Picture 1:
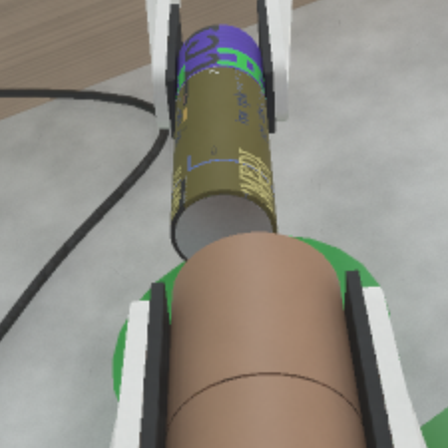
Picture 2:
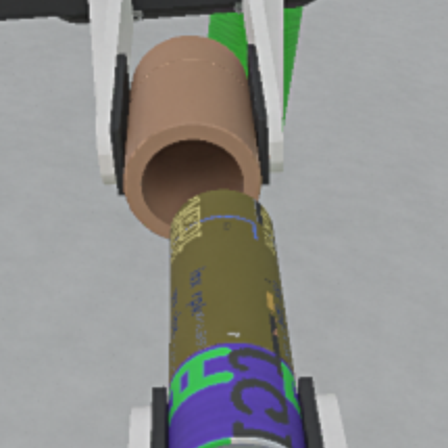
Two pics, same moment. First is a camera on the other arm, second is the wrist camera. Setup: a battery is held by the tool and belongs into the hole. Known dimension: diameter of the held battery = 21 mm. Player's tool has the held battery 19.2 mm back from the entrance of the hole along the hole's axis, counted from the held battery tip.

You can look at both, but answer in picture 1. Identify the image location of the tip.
(223, 234)
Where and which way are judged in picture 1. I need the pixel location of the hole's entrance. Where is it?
(256, 296)
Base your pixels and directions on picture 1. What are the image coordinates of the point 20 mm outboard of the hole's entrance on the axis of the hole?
(252, 228)
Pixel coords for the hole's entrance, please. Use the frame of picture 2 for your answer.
(192, 185)
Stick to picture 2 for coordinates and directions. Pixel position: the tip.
(221, 234)
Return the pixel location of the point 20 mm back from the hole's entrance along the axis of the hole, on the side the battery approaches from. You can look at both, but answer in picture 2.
(194, 235)
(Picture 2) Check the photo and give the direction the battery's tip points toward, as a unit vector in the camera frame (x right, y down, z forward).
[-0.03, -0.60, 0.80]
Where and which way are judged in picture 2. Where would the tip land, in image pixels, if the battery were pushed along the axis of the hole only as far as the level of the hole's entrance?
(218, 186)
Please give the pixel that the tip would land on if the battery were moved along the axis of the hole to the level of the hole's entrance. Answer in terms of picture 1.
(225, 301)
